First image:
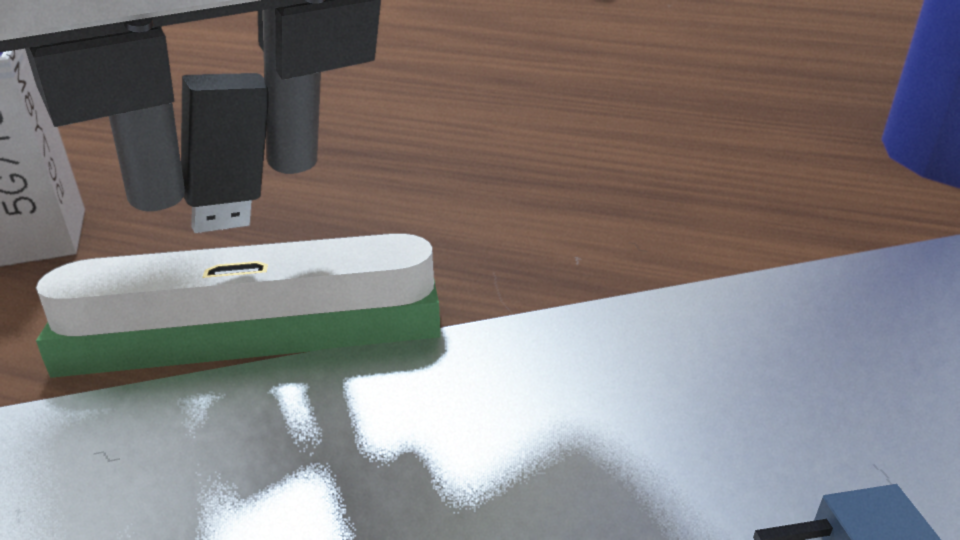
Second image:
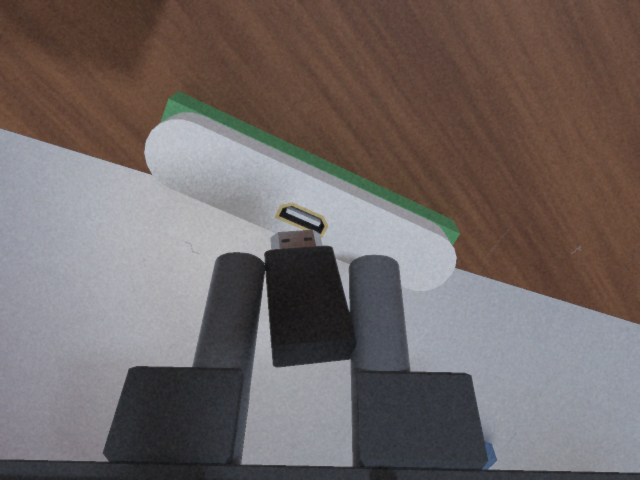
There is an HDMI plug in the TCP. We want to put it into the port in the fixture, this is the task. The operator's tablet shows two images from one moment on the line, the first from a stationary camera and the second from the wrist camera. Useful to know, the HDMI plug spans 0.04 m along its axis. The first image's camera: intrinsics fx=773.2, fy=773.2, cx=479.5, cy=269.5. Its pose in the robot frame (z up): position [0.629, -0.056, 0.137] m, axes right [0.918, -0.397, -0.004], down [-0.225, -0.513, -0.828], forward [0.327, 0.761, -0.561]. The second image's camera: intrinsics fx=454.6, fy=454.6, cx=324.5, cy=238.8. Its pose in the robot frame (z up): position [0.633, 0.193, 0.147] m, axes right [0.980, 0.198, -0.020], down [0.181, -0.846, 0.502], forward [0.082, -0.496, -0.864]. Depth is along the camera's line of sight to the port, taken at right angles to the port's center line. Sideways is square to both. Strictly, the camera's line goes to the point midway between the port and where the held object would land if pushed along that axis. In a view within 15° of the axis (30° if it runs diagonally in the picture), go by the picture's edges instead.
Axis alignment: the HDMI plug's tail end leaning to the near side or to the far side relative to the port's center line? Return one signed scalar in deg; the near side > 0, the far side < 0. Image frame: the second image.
-14
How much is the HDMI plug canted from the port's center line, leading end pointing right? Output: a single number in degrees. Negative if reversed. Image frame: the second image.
-9
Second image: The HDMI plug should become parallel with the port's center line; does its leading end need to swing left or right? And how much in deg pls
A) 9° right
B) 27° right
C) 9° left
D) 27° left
A
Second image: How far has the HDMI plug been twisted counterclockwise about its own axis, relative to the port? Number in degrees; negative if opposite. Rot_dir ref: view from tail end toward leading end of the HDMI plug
+25
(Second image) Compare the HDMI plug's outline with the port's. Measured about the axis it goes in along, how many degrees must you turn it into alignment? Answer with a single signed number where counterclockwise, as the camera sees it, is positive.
-25 degrees
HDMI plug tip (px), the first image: [219, 224]
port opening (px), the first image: [236, 268]
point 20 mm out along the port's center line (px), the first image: [222, 199]
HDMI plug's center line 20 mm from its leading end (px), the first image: [223, 157]
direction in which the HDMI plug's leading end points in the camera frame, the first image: [-0.23, 0.78, 0.58]
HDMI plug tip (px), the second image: [295, 236]
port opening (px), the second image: [303, 218]
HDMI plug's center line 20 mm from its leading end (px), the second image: [303, 286]
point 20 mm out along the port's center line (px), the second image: [301, 247]
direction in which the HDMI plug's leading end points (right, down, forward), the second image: [-0.15, -0.63, 0.76]
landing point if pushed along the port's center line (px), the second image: [297, 218]
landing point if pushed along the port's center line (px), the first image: [228, 270]
